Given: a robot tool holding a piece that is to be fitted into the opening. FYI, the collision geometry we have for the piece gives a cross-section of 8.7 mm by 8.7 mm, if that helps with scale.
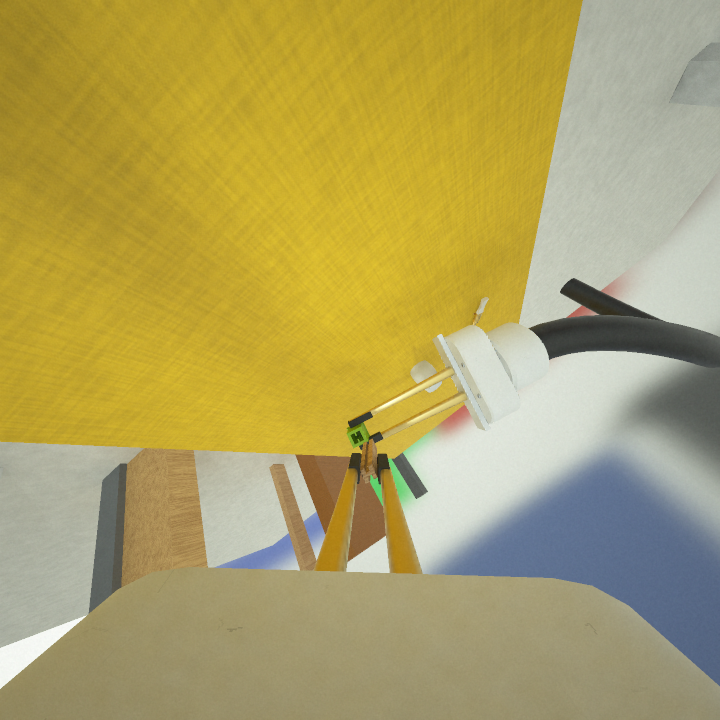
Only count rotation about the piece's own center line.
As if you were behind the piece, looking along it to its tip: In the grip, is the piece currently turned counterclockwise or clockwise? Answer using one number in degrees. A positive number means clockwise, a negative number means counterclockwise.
-27

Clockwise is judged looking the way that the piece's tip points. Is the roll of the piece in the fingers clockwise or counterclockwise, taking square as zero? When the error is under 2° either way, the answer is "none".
Counterclockwise
